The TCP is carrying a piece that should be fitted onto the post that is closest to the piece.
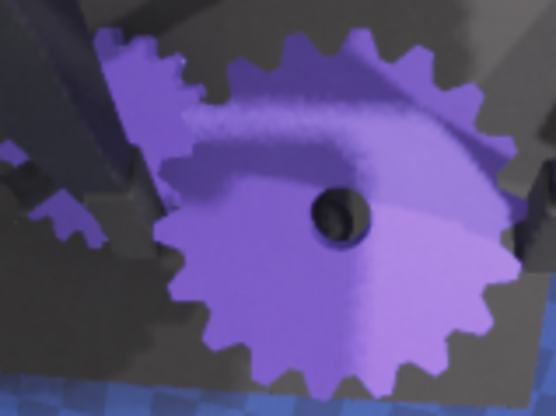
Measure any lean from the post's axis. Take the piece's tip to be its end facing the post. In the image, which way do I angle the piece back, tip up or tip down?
Tip up
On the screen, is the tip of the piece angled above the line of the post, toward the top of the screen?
No
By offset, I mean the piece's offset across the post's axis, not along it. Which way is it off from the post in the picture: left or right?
Right
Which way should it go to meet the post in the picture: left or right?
Left
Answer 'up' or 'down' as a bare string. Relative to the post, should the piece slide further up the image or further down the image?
down
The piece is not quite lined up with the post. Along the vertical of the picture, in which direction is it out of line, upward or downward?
Upward
